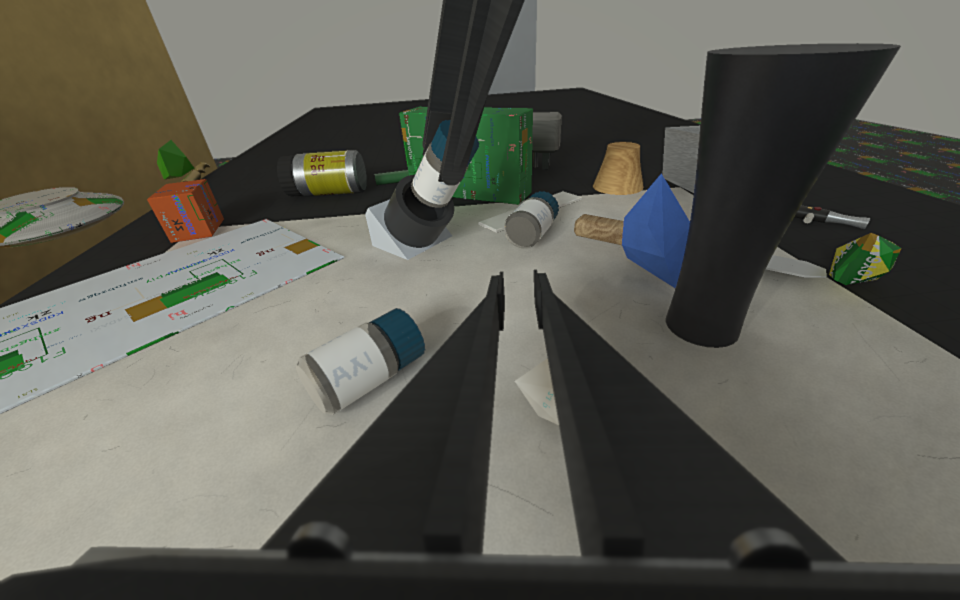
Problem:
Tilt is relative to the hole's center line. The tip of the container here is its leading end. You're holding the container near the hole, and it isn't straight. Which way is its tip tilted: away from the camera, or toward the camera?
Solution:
toward
